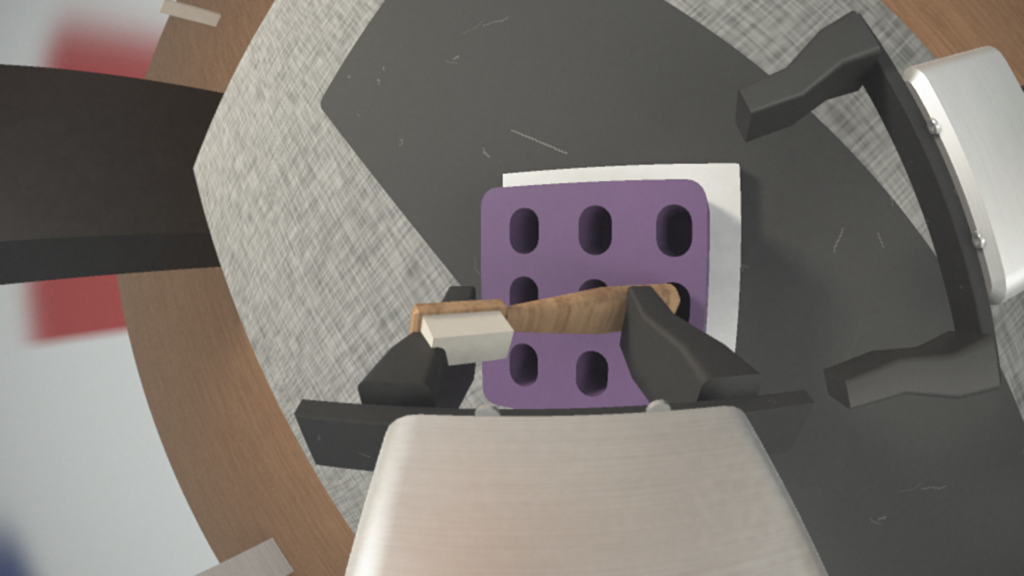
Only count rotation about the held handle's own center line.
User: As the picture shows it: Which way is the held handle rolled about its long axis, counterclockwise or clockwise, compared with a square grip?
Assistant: clockwise

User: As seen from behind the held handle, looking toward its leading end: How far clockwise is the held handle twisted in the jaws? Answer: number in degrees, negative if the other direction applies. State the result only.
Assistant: 27

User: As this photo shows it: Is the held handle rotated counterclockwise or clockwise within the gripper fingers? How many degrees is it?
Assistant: clockwise, 27°

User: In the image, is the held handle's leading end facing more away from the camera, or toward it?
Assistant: away

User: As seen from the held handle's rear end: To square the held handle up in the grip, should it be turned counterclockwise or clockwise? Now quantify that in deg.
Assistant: counterclockwise, 27°
